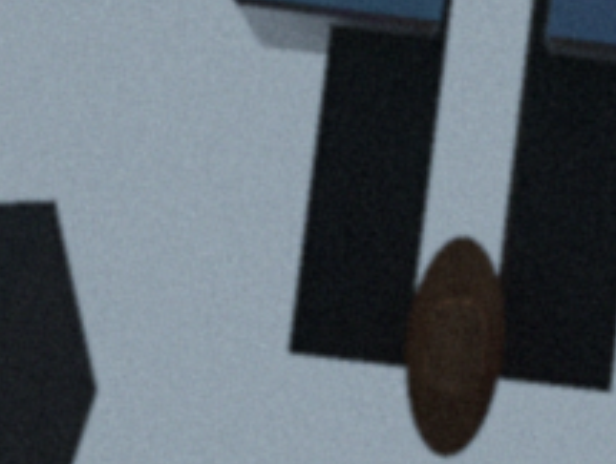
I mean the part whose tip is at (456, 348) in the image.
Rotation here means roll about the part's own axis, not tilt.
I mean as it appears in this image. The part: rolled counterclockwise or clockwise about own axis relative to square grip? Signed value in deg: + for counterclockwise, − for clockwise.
2
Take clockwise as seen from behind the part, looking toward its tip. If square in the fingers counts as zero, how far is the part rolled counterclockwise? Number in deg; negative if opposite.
-2
